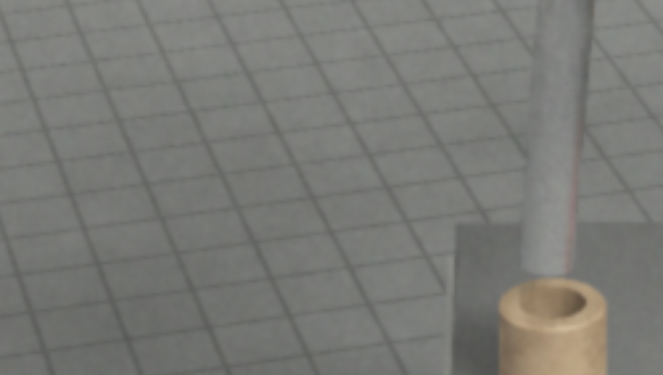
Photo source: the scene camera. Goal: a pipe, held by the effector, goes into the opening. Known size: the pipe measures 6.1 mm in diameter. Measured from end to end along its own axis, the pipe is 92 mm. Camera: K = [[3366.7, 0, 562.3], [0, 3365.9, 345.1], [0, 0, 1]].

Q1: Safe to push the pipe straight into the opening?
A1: Not yet. Swing the pipe's top 4° left and 5° towards the camera, pivoting on its bottom. Shift the pipe 0.7 mm right and 1.1 mm away from the camera. Then push it straight in.
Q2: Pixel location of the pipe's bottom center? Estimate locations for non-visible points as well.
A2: (545, 264)
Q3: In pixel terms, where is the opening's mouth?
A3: (552, 302)
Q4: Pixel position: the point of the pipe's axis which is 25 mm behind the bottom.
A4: (562, 46)
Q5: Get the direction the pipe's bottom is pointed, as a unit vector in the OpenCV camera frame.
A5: [-0.07, 0.91, 0.42]
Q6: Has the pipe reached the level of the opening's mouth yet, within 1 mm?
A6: no
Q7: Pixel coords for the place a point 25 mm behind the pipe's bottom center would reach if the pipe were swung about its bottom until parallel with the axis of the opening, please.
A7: (545, 54)
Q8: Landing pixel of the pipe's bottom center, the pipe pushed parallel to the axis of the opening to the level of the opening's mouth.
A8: (545, 307)
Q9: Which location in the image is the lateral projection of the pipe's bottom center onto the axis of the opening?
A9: (552, 259)
